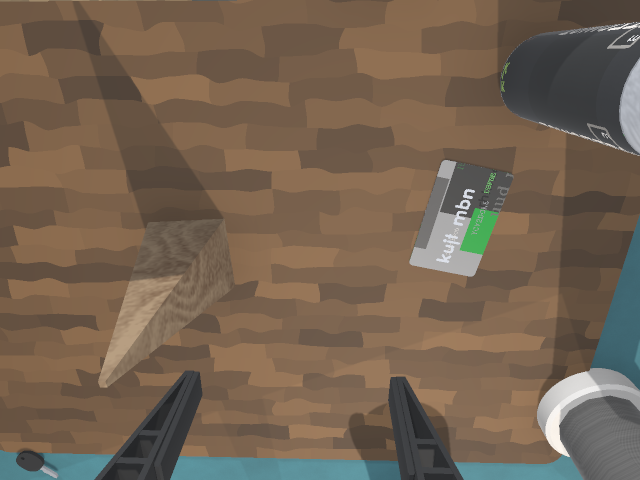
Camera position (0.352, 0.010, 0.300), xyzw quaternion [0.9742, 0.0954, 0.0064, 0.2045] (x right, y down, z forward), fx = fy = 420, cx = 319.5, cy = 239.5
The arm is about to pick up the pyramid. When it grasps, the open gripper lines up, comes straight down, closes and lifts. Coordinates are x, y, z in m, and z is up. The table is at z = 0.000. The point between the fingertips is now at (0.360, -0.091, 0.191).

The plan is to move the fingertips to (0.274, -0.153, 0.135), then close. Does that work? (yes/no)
yes
